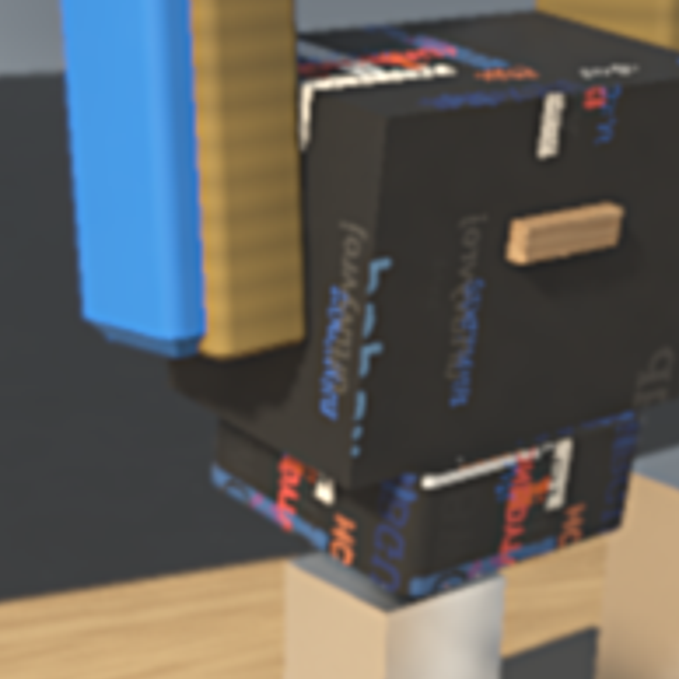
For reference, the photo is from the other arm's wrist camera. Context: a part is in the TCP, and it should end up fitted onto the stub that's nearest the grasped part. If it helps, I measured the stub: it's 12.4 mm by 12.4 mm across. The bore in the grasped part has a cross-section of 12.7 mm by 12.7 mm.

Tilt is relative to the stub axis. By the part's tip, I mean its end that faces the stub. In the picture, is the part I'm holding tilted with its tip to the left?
Yes

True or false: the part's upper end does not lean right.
false

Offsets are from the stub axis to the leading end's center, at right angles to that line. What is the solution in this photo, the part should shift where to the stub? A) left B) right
A

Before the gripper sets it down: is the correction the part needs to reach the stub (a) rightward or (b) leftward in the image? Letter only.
b

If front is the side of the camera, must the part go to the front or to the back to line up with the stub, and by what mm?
To the back, 1 mm.

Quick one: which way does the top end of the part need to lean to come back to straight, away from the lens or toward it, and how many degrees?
Away from the lens, 4°

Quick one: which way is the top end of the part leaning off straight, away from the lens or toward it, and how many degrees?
Toward the lens, 4°
